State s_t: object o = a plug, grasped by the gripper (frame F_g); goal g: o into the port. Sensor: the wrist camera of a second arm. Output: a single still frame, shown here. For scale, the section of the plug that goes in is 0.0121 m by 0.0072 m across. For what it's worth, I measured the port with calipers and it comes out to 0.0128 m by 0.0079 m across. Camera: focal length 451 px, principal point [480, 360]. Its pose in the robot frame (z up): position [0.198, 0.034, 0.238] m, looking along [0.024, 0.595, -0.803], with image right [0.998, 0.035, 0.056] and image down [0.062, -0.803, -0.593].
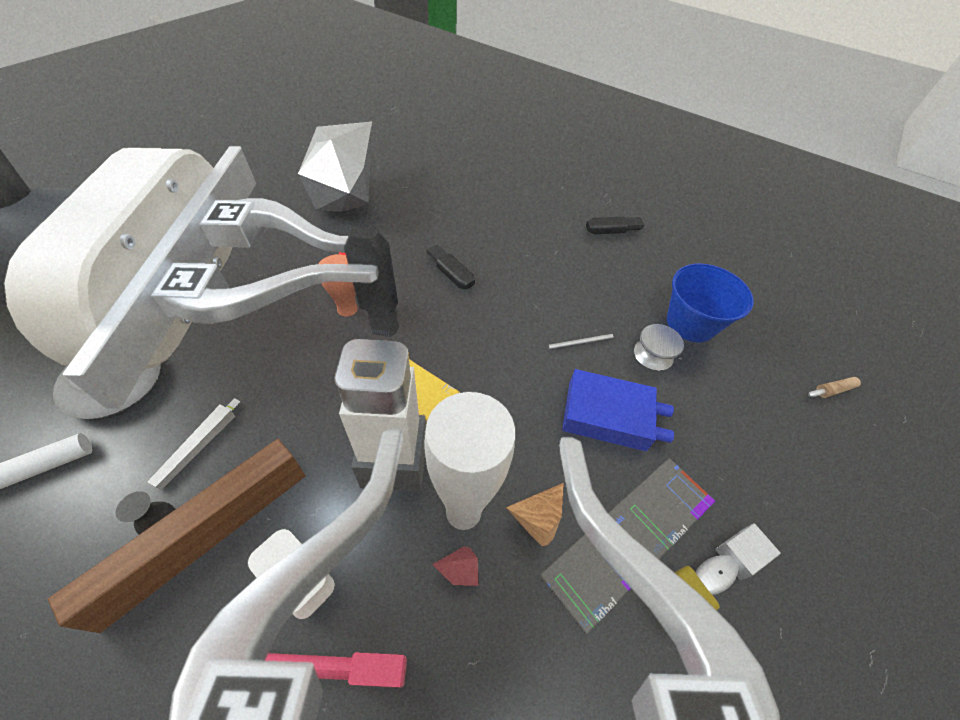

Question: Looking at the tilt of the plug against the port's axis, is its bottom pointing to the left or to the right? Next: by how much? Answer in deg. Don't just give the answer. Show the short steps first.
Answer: Bottom at [384, 330]
50 mm back along its center line: [366, 243]
If it were straight, that would be at [369, 245]
The difference has a component of 2.5 px to the left
At about 2.68 px/mm, that's 2.5 / 2.68 = 0.9 mm
Its top leans asin(0.9 / 50) = 1° that way, so its bottom points to the right
So: Right, 1°
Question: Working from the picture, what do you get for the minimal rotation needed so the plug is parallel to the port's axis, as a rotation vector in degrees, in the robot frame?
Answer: [1, 2, 0]
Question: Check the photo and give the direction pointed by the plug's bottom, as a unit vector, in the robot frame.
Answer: [0.03, -0.02, -1.00]
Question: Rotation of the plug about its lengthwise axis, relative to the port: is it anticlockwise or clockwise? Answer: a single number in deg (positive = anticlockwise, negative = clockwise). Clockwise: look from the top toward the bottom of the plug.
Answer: -9
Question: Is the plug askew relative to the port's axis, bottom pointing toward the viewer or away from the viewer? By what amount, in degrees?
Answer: Toward, 2°
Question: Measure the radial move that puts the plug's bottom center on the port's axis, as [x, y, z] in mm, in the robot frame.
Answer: [-3.5, -22.4, 0.0]
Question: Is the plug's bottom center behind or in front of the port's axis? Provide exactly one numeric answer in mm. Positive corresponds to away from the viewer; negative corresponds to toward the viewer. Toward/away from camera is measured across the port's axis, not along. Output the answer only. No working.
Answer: 20.0
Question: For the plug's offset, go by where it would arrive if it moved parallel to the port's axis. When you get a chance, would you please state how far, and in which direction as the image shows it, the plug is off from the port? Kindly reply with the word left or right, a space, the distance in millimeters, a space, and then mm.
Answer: right 10.5 mm
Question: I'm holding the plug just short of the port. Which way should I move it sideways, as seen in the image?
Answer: Left.
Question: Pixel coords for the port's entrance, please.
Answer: [368, 369]
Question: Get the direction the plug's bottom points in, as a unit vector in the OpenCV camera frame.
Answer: [-0.03, 0.61, 0.79]
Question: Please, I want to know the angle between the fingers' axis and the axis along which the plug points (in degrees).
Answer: 91°
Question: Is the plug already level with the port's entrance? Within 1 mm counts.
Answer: Yes
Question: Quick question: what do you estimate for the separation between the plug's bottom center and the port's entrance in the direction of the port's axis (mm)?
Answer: 0.6 mm
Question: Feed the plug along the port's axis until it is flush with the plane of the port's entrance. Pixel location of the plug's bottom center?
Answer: [384, 331]
